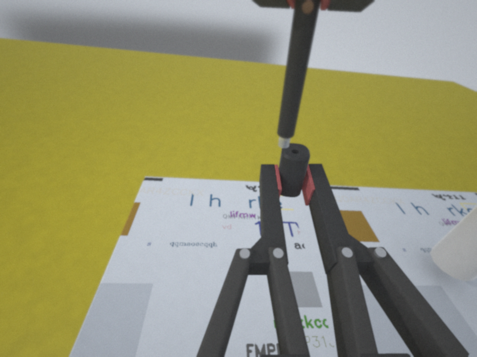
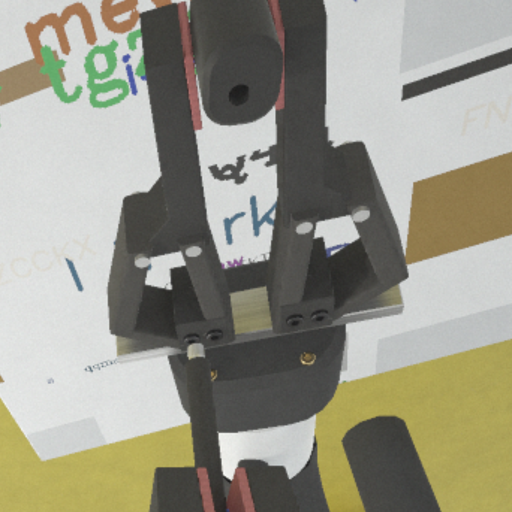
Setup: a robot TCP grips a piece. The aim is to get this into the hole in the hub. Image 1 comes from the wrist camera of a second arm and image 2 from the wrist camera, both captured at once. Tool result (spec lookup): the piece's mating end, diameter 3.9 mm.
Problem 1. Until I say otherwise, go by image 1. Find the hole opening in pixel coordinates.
x=295, y=151

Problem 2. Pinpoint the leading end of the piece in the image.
x=283, y=145

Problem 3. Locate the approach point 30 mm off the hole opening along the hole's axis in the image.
x=306, y=100

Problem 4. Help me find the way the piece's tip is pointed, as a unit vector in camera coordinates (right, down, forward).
[0.00, 0.71, 0.70]

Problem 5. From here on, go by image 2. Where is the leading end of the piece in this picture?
x=195, y=347

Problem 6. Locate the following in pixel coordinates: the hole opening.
x=239, y=95

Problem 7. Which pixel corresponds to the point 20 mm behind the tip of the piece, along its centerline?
x=203, y=418

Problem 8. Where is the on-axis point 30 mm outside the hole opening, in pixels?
x=260, y=186

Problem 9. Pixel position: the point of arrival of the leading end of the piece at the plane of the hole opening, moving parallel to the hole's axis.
x=184, y=265

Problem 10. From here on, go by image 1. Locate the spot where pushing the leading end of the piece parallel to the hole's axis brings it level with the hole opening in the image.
x=274, y=201

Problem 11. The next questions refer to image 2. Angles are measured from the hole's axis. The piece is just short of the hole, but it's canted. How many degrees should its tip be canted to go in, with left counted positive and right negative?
+2°

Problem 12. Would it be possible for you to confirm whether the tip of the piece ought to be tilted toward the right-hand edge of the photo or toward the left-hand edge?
It ought to be tilted toward the left-hand edge.

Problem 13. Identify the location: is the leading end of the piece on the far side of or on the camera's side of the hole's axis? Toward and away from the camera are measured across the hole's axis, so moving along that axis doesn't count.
Far side

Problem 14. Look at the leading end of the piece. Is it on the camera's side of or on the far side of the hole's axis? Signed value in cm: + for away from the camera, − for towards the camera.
4.04

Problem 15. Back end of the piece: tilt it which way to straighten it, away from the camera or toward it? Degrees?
Toward the camera, 5°

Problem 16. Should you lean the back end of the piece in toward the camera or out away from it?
toward
